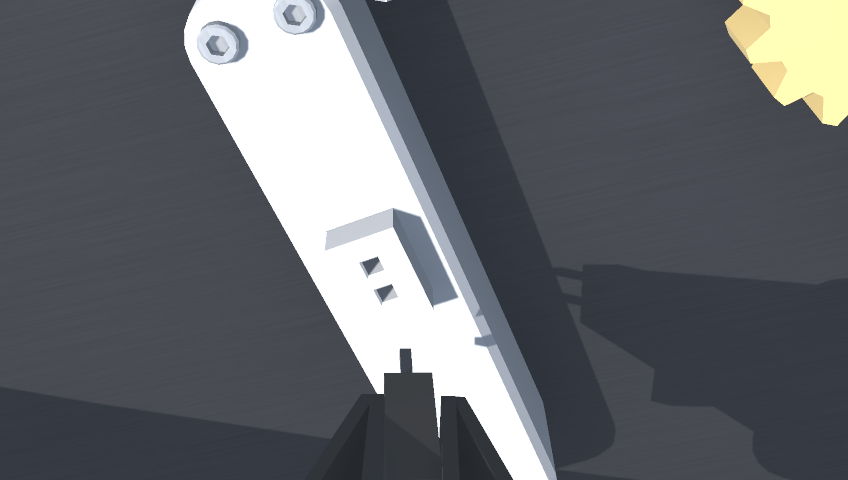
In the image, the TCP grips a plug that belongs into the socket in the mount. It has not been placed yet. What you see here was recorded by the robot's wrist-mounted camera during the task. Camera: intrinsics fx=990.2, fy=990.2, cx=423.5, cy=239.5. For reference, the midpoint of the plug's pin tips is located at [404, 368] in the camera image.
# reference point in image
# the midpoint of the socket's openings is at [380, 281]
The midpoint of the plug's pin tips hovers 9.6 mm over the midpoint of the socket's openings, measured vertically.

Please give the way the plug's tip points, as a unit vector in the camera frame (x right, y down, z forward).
[-0.05, -0.46, 0.89]
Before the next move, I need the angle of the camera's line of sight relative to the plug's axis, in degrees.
35°
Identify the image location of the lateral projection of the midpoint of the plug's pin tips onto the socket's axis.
[379, 323]
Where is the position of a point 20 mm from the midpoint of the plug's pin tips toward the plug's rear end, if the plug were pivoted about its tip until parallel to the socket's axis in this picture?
[405, 477]
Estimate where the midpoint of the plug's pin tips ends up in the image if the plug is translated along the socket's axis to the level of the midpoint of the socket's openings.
[404, 325]
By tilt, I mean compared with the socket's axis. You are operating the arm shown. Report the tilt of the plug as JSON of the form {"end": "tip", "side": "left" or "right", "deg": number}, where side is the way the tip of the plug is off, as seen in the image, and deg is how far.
{"end": "tip", "side": "left", "deg": 2}
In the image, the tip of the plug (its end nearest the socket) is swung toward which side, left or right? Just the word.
left
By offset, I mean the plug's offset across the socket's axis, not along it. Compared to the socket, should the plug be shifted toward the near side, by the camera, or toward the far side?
Toward the near side, 8 mm.
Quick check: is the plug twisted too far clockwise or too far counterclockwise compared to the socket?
clockwise
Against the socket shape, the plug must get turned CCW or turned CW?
CCW
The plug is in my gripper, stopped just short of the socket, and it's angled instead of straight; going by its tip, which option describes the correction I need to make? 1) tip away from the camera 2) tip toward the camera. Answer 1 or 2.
2
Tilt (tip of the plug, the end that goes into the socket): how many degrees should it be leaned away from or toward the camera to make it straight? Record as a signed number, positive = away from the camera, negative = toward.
-6°
